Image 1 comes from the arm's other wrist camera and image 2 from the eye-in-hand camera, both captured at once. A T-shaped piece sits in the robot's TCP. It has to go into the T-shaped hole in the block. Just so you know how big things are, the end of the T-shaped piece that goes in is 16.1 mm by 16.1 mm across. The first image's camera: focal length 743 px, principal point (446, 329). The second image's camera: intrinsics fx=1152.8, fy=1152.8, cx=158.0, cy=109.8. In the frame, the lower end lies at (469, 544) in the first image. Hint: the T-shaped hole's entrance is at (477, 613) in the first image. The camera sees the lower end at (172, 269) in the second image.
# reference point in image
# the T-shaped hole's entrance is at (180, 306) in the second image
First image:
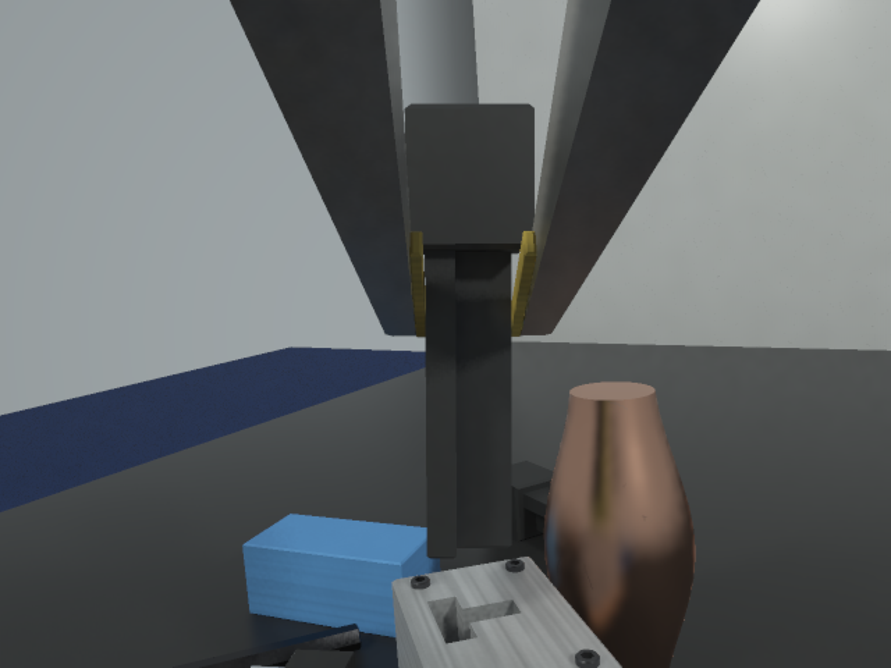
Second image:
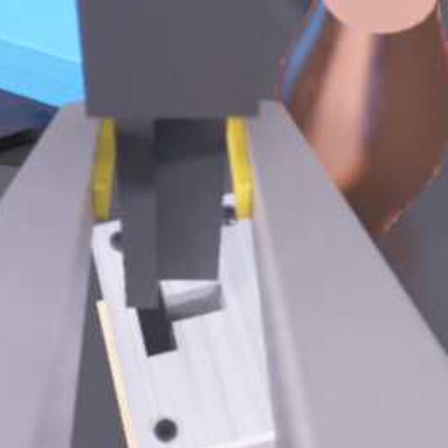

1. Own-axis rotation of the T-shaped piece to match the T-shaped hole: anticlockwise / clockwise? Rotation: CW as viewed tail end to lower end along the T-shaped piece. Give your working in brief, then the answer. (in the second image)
Across its lower end, its midline runs from (130, 269) to (214, 270)
Matched to the T-shaped hole, that would run from (131, 278) to (212, 261)
So it's rolled about 13° clockwise
Final answer: anticlockwise
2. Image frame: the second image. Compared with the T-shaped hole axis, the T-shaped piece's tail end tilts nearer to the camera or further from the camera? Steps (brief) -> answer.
If it were straight, the T-shaped piece would be seen about 27° from end-on
It's seen about 30° from end-on
Its tail end leans 30 - 27 = 3° further from the camera, so its lower end points nearer to the camera
Final answer: further
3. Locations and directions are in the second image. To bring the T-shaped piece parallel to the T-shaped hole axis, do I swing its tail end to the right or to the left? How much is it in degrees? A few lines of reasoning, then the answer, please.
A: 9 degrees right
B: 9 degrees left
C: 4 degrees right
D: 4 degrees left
Lower end at (172, 269)
50 mm back along its center line: (172, 89)
If it were straight, that would be at (149, 109)
The difference has a component of 25.1 px to the right
At about 7.1 px/mm, that's 25.1 / 7.1 = 3.5 mm
Its tail end leans asin(3.5 / 50) = 4° that way, so its lower end points to the left
Final answer: D
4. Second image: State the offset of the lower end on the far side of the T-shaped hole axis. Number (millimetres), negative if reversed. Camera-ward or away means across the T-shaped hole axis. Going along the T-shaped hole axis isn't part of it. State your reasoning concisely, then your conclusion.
The second image: lower end at (172, 269), T-shaped hole at (180, 306)
The first image: lower end at (469, 544), T-shaped hole at (477, 613)
Let g be the gap along the axis, d the offset away from the second image's camera, and s the offset to the right in the second image
s ≈ -0.6 mm
In the second image it looks 6.4 mm out along the axis: 0.42 g + 0.91 d = 6.4
In the first image it looks 12.6 mm out along the axis: 0.88 g + 0.47 d + 0.06 s = 12.6
Solving: g = 14.1 mm, d = 0.5 mm
Final answer: 0.5
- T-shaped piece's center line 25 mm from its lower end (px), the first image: (468, 417)
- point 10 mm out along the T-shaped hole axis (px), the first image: (473, 565)
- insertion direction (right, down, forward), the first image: [0.07, 0.99, 0.13]
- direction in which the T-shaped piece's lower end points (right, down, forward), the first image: [0.01, 1.00, 0.06]
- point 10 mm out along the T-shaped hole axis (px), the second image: (177, 282)
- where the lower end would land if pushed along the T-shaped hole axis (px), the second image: (177, 304)
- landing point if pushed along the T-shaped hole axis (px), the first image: (473, 612)
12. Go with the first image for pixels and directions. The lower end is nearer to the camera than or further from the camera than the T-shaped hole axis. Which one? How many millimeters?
further, 0.4 mm
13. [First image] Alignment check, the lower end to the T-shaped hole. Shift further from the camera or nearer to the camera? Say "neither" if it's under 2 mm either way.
neither
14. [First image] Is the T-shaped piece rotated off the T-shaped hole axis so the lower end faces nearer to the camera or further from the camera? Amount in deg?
nearer, 4 degrees
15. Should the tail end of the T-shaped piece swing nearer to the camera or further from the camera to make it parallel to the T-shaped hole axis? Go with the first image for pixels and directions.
nearer
